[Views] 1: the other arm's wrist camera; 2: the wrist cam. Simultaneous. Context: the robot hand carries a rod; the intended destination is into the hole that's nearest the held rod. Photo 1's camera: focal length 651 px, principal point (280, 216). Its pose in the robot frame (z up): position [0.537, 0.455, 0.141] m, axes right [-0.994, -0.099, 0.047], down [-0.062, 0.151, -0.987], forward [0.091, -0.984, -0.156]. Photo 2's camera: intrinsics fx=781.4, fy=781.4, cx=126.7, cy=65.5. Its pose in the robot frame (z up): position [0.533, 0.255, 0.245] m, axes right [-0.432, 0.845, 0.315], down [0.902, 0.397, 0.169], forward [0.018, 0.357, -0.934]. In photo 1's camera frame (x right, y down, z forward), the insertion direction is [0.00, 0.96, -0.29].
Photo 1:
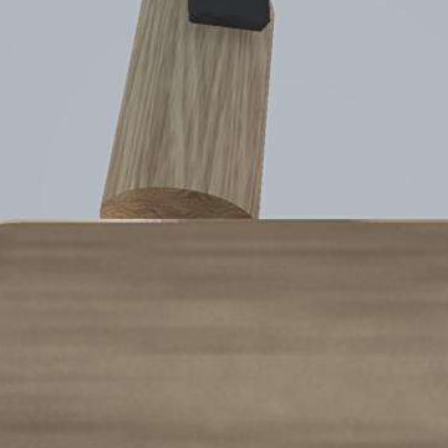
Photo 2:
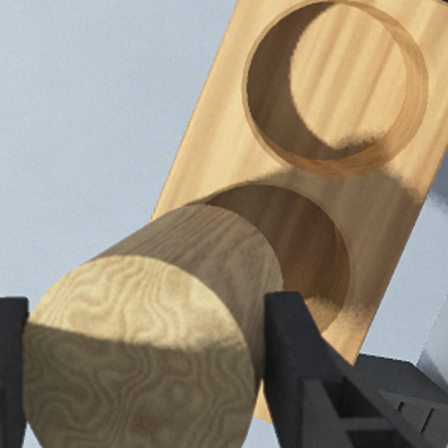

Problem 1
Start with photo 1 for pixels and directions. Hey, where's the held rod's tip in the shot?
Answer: (179, 225)
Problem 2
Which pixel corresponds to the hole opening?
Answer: (192, 257)
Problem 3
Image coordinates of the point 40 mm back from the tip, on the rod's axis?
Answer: (202, 60)
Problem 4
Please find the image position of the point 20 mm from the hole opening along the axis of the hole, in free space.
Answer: (197, 149)
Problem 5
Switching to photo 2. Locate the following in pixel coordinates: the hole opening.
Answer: (261, 271)
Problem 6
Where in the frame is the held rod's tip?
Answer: (202, 284)
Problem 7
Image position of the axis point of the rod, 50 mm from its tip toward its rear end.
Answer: (138, 370)
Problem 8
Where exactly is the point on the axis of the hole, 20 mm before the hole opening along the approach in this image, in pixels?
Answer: (266, 308)
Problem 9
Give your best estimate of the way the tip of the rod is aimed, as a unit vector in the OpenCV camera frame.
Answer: [0.25, 0.05, 0.97]
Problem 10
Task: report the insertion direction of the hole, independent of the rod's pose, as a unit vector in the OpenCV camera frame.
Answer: [0.12, -0.06, 0.99]
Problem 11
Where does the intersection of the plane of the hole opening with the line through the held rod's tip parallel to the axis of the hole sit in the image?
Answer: (203, 269)
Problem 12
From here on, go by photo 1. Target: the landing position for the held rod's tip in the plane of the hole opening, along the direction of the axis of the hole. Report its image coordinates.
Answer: (177, 271)
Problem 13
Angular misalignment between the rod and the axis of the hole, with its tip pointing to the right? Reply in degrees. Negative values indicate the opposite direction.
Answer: -4
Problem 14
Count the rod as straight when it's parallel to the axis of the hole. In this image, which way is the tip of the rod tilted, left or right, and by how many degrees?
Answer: Left, 4 degrees
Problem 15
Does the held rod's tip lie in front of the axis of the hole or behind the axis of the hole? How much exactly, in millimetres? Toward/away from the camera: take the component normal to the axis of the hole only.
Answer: Behind, 11.0 mm
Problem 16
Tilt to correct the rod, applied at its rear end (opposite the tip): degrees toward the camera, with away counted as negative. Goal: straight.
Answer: 9°
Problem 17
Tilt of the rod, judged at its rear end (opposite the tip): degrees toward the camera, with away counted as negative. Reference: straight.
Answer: -9°
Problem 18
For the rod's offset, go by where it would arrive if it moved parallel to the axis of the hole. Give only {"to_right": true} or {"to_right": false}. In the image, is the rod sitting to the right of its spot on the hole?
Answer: {"to_right": false}
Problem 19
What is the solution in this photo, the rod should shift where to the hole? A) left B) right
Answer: B
